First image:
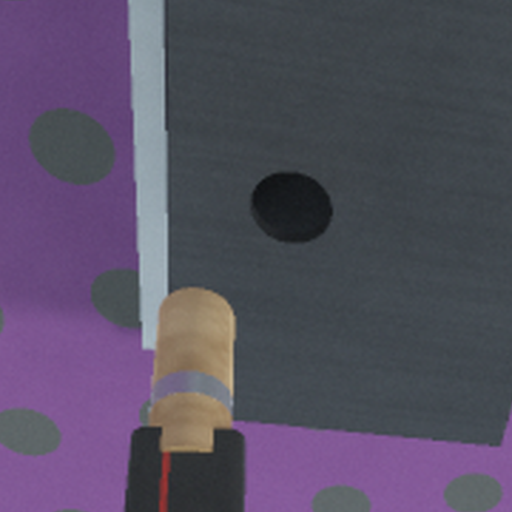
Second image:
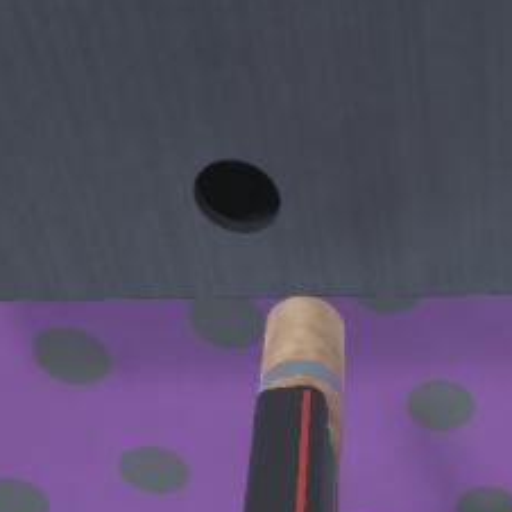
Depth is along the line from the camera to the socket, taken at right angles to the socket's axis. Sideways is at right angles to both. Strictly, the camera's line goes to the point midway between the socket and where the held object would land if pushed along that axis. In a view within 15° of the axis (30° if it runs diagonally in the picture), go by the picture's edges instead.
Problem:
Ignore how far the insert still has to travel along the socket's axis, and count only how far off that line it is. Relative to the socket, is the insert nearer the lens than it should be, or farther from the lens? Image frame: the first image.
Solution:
Farther
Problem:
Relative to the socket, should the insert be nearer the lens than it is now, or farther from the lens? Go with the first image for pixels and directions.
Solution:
Nearer
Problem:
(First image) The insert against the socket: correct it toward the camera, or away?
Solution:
toward the camera
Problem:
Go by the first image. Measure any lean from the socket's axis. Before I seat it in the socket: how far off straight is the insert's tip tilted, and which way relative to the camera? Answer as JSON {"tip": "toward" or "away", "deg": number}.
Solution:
{"tip": "toward", "deg": 5}
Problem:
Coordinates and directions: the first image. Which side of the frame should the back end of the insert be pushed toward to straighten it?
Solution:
Left
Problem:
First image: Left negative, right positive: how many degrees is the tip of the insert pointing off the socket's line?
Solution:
-4°
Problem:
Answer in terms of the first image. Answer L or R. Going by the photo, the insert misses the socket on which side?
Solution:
L
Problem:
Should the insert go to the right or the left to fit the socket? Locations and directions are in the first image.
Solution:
It should go to the right.
